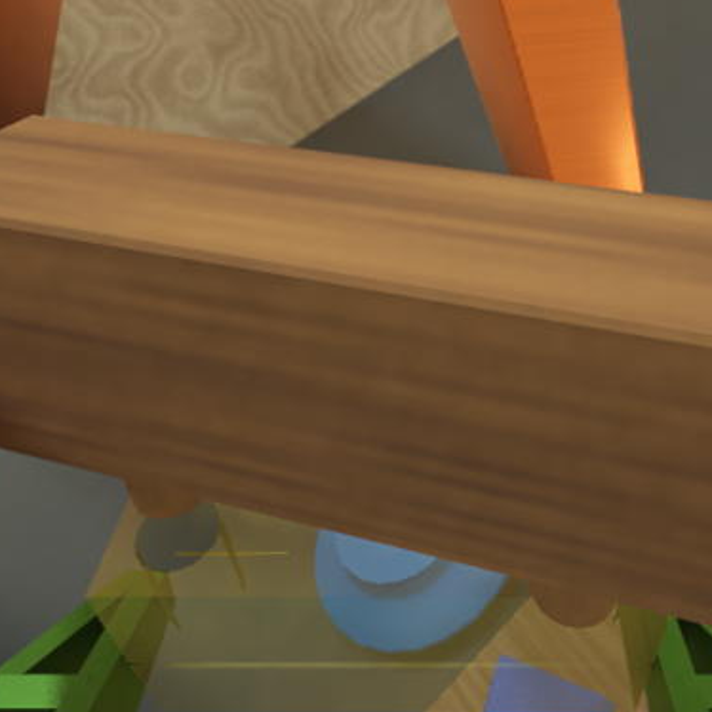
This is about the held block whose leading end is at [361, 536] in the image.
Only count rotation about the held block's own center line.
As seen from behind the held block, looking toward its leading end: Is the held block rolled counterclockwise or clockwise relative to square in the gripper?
clockwise
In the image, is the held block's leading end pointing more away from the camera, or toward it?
away
